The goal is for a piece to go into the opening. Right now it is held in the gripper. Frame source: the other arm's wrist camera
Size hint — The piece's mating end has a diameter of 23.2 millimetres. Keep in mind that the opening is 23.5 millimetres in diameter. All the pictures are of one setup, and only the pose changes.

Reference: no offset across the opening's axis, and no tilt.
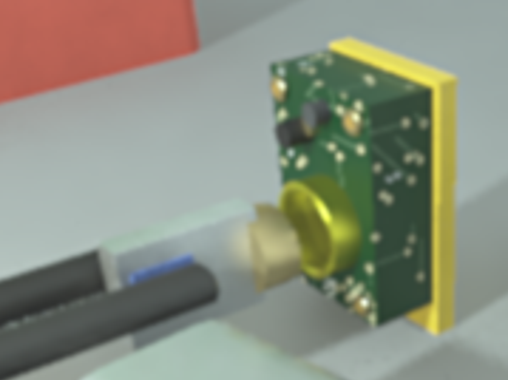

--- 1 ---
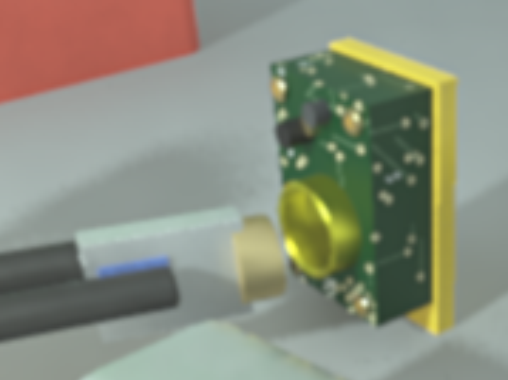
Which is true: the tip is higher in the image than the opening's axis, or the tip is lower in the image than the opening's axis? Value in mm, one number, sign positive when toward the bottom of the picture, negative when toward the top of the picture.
3.1
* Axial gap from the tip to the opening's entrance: 14.5 mm

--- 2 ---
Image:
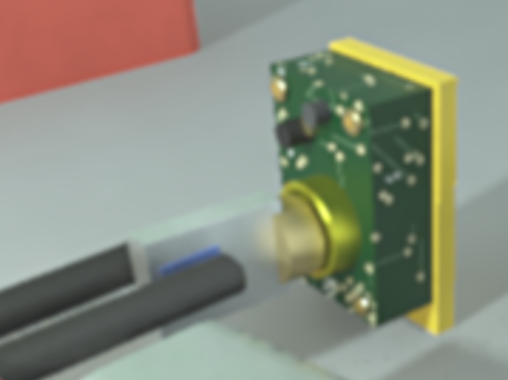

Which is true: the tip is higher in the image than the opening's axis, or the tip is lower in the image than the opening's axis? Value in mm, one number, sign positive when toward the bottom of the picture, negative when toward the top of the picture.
0.0
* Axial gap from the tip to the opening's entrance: 1.3 mm

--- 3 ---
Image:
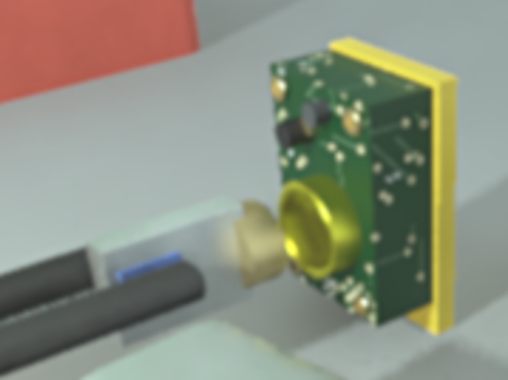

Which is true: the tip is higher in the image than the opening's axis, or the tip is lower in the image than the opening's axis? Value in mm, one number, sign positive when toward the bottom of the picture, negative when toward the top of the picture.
-2.1
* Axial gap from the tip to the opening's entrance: 10.1 mm

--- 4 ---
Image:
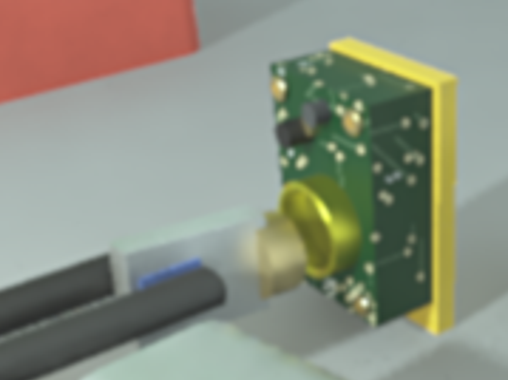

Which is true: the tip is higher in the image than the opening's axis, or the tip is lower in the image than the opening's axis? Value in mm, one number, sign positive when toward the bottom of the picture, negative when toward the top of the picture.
2.7
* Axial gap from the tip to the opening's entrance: 7.1 mm

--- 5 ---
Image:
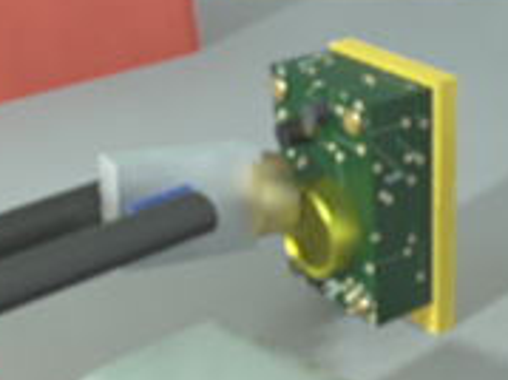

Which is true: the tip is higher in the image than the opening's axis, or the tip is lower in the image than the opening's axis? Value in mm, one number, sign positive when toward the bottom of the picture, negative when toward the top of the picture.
-12.9
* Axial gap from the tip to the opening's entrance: 4.1 mm

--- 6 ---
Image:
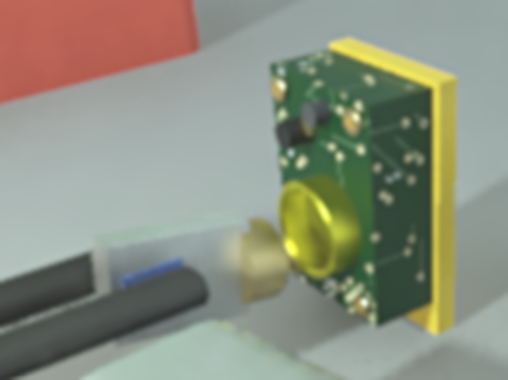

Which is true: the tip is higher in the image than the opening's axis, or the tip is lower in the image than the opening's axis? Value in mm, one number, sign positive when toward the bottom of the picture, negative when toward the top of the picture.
3.1
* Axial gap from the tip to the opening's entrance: 10.9 mm

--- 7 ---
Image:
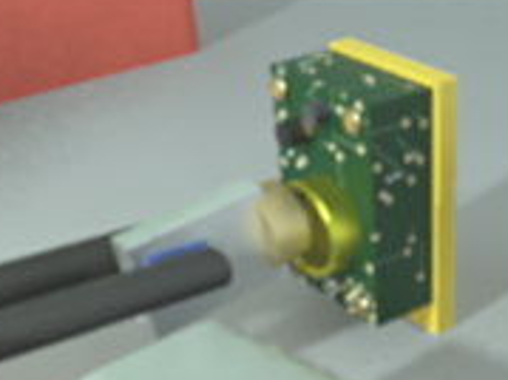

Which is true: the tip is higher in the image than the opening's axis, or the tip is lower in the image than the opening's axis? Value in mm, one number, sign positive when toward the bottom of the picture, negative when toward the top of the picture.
-5.8
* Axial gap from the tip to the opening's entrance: 2.8 mm
